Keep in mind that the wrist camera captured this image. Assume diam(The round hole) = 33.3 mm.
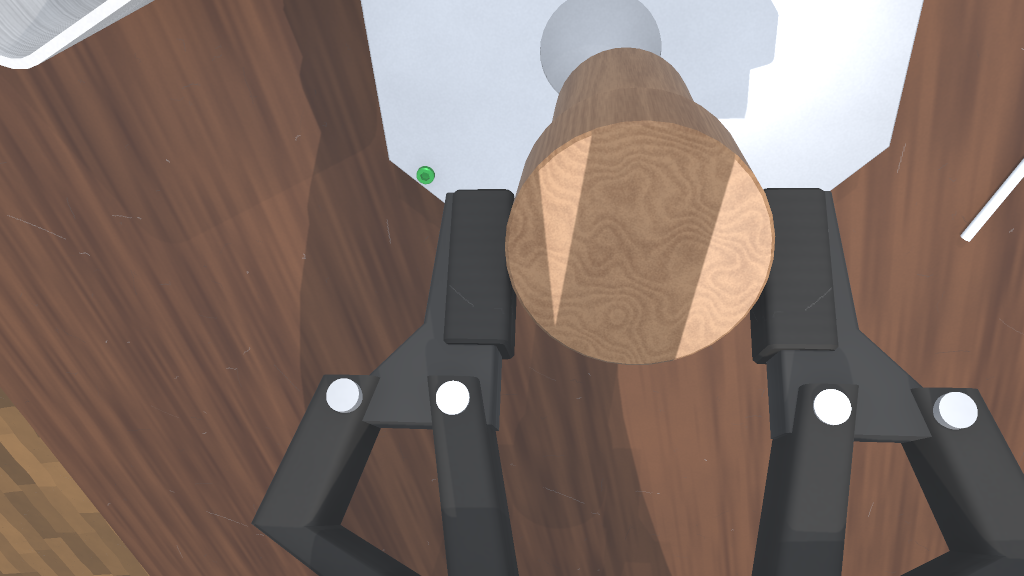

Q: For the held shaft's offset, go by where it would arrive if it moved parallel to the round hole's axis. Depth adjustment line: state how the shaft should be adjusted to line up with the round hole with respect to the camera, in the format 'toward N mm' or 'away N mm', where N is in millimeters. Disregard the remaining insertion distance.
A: away 1.6 mm
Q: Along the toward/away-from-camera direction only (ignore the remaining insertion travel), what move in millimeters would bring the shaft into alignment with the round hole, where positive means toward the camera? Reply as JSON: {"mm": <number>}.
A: {"mm": -1.6}
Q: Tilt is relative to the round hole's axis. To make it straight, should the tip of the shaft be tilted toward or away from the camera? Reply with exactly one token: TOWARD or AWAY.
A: TOWARD
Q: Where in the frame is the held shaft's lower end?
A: x=622, y=117
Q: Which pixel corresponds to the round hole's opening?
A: x=600, y=51
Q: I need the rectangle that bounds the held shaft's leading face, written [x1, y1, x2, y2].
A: [554, 47, 691, 182]
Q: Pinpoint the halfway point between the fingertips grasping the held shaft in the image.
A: x=632, y=204
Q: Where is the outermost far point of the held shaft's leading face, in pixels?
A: x=625, y=182
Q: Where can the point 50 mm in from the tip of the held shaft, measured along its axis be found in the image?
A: x=630, y=195
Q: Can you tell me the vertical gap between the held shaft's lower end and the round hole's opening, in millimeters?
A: 51.6 mm
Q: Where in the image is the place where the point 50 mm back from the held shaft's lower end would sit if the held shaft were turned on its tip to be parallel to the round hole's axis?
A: x=632, y=237
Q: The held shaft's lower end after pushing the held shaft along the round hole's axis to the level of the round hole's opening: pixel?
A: x=616, y=44
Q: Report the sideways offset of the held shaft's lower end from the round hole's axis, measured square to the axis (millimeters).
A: 4.8 mm
